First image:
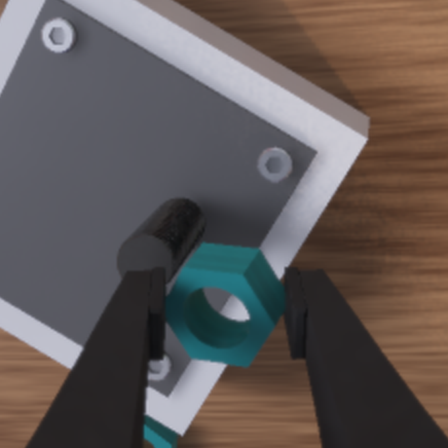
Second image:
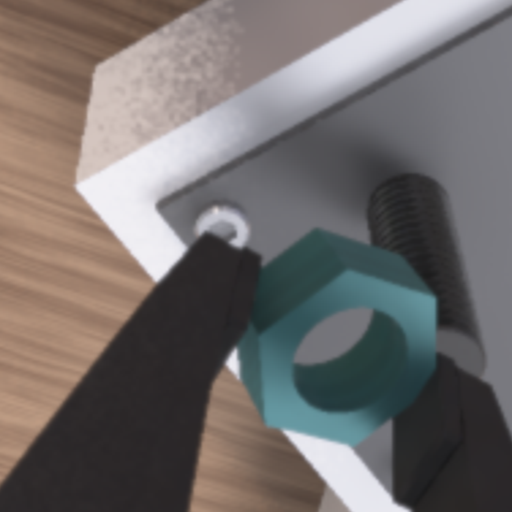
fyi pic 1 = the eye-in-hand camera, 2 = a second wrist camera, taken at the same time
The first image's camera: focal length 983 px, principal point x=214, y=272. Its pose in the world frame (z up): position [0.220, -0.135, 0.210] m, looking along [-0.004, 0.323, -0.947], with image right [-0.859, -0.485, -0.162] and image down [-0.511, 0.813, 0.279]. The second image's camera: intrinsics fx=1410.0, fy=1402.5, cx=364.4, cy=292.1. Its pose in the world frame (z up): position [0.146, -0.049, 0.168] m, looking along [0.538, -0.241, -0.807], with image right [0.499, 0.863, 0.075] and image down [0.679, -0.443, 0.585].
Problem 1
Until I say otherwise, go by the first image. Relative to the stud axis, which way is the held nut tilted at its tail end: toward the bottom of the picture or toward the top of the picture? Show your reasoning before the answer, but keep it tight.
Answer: Leading end at x=234, y=290
10 mm back along its center line: x=212, y=323
If it were straight, that would be at x=225, y=310
The difference has a component of 14.2 px toward the bottom of the picture
At about 6.45 px/mm, that's 14.2 / 6.45 = 2.2 mm
Its tail end leans asin(2.2 / 10) = 13° that way, so its leading end points toward the top of the picture
So: down
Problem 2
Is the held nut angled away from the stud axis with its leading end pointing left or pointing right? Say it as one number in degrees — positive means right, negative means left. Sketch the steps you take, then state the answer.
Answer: Leading end at x=234, y=290
10 mm back along its center line: x=212, y=323
If it were straight, that would be at x=225, y=310
The difference has a component of 13.2 px left
At about 6.74 px/mm, that's 13.2 / 6.74 = 2.0 mm
Its tail end leans asin(2.0 / 10) = 12° that way, so its leading end points right
So: 12
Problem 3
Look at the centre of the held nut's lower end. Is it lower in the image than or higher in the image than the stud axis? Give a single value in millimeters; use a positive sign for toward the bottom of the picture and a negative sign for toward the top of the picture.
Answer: 2.6
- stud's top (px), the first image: x=145, y=264
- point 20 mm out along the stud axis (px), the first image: x=113, y=302
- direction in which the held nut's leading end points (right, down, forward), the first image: [0.35, -0.47, 0.81]
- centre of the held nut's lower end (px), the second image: x=318, y=314
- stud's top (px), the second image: x=438, y=367
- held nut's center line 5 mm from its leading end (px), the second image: x=337, y=341
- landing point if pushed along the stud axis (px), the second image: x=317, y=291
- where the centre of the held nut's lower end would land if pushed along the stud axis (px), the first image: x=238, y=283
